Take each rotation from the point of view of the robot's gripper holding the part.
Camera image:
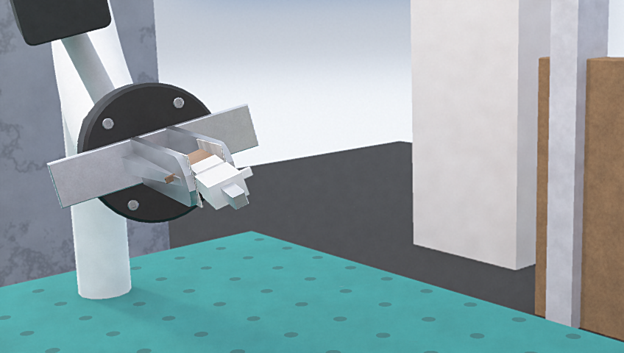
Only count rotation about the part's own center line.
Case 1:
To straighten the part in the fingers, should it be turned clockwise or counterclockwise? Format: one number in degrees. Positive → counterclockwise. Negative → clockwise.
+7
